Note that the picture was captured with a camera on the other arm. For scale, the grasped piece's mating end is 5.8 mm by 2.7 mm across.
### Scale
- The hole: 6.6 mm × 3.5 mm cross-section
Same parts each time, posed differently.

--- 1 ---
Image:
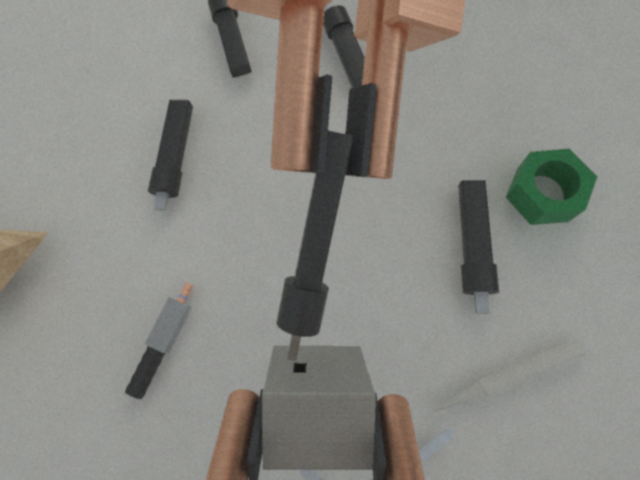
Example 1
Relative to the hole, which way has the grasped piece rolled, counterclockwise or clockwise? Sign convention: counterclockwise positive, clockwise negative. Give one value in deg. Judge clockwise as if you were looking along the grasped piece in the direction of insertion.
1
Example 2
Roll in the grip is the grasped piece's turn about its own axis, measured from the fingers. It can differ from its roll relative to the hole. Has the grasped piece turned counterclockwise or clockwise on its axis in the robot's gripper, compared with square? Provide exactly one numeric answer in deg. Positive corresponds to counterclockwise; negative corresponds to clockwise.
-23
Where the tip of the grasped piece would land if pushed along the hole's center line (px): (291, 373)
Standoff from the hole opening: 5.4 mm

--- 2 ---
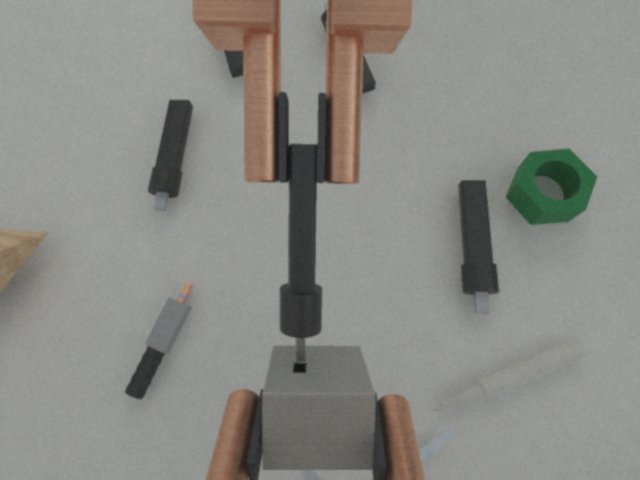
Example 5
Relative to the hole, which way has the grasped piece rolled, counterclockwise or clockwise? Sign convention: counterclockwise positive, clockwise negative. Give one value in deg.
5
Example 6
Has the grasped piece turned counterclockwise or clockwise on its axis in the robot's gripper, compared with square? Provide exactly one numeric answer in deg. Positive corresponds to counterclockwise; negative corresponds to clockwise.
6
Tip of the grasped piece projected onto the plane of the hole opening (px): (300, 363)
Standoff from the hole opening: 1.9 mm

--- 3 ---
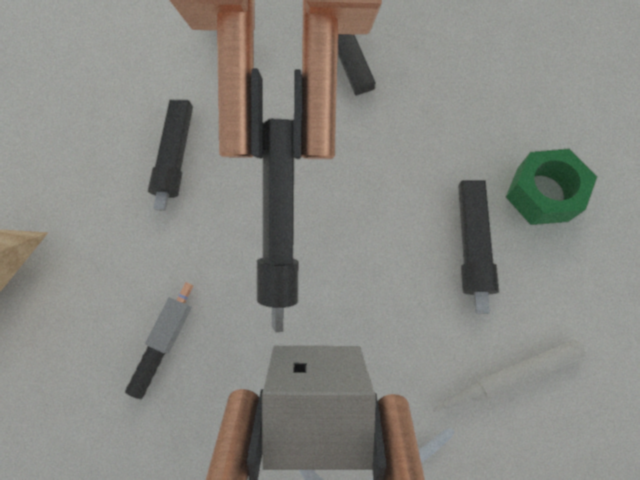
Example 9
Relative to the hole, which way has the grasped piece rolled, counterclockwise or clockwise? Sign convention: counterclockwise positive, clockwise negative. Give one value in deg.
17
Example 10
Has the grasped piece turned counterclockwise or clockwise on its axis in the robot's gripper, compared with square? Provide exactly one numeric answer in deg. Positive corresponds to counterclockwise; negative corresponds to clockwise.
17
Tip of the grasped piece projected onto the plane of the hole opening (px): (277, 356)
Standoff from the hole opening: 9.3 mm

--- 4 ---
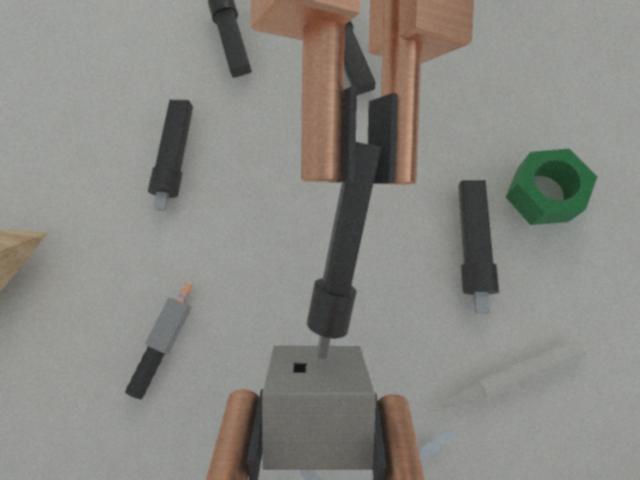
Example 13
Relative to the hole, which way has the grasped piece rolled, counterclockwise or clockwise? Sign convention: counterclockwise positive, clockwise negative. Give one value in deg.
1
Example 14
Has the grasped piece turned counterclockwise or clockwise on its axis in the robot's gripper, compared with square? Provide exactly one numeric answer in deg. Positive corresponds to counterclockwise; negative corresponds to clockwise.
-25
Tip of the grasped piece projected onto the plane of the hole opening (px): (321, 364)
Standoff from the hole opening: 3.3 mm

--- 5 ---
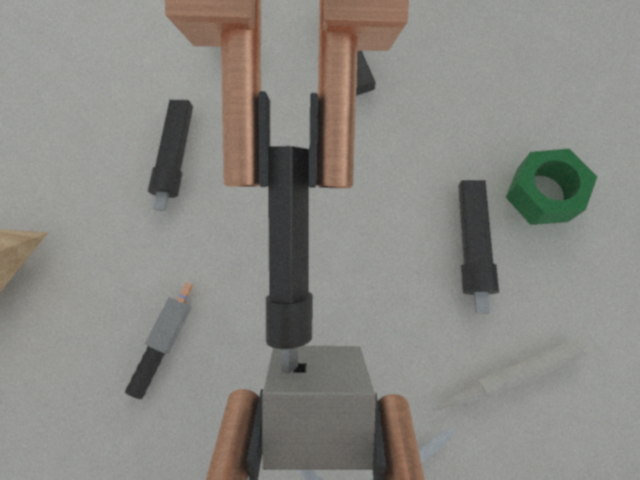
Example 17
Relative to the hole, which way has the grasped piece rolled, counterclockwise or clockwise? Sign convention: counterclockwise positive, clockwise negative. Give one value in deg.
-26
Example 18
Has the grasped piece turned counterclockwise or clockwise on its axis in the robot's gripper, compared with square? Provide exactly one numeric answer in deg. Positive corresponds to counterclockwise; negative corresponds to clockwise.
-26
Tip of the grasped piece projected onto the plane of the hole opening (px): (289, 371)
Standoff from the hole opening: 0.7 mm

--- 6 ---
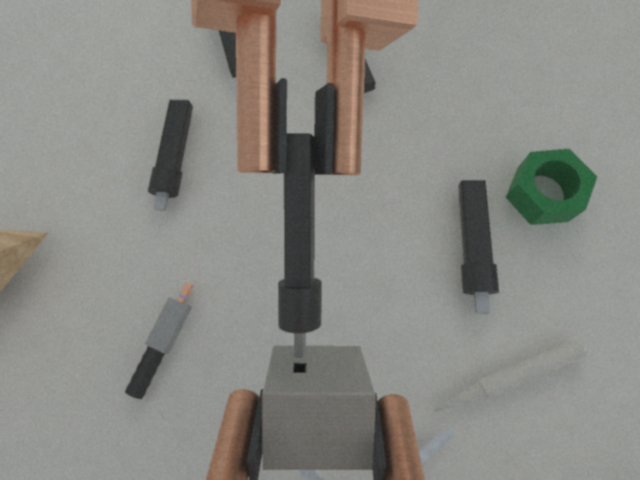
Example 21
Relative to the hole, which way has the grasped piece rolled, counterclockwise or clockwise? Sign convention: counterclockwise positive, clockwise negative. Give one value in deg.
-7
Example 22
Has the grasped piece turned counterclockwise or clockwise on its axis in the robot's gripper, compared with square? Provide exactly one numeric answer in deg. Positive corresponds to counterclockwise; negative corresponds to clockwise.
-24
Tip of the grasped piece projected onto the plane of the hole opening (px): (299, 367)
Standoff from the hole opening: 4.4 mm

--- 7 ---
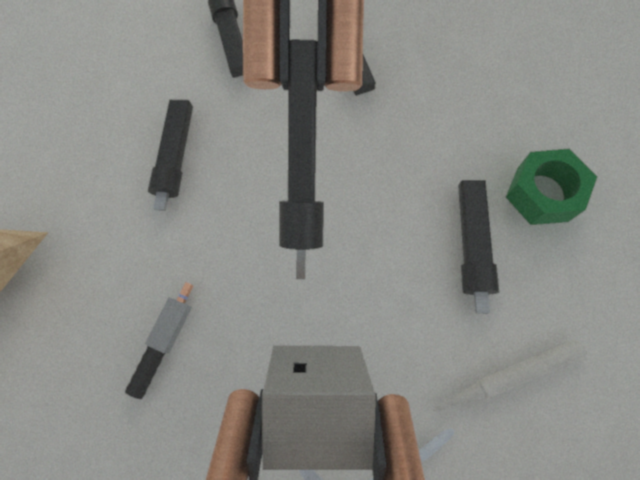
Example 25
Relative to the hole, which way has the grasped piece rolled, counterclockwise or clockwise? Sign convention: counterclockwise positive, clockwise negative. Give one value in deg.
0
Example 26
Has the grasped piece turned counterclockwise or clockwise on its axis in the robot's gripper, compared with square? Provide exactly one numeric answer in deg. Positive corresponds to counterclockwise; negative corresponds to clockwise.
0
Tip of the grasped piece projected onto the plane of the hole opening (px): (299, 367)
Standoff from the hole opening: 28.5 mm

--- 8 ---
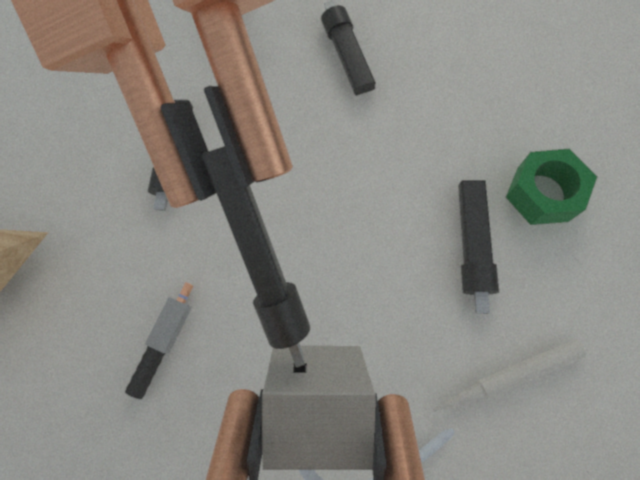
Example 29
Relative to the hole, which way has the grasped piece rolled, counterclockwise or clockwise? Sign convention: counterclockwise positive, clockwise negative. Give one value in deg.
3
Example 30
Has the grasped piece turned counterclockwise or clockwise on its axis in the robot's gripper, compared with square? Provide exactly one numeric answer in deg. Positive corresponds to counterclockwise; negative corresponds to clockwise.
17
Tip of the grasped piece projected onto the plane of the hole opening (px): (299, 372)
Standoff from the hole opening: 3.7 mm
